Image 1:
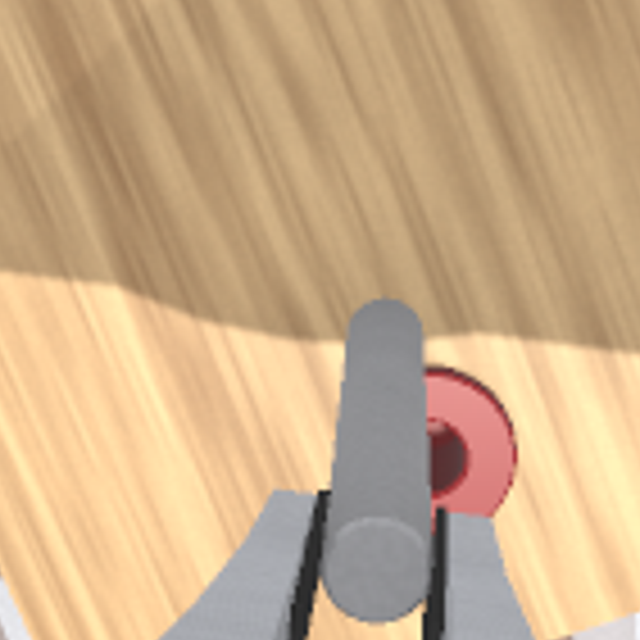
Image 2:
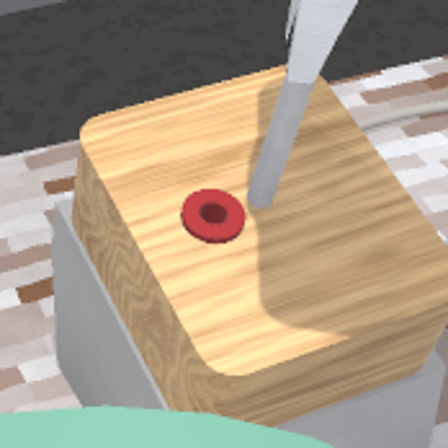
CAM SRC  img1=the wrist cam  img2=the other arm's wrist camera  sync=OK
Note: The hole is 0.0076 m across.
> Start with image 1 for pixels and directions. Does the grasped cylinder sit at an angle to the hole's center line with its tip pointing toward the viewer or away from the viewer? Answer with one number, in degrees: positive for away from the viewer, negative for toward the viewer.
1.3
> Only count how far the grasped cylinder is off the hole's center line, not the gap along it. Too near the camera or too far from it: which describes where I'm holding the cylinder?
Too near the camera.
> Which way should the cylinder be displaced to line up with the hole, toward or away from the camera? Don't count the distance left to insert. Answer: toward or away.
away
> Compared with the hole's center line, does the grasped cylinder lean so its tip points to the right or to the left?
Left
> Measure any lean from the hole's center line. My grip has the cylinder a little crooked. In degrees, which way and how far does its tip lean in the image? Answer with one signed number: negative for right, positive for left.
1.8°
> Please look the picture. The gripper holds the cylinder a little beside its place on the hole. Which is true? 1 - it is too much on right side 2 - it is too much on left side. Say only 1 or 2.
2
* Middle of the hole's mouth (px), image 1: (426, 458)
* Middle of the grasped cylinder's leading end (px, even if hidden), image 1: (385, 334)
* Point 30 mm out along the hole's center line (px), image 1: (419, 569)
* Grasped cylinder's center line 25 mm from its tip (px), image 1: (382, 403)
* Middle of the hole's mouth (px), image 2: (213, 212)
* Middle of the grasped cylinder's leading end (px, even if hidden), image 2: (259, 198)
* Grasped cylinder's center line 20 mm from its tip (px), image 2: (274, 152)
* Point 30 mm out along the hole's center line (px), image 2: (232, 139)
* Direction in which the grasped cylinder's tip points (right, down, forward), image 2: [-0.11, 0.59, 0.80]
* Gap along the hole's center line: 1 mm
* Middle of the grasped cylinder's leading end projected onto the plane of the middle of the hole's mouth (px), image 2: (258, 201)
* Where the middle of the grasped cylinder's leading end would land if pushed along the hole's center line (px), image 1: (385, 331)
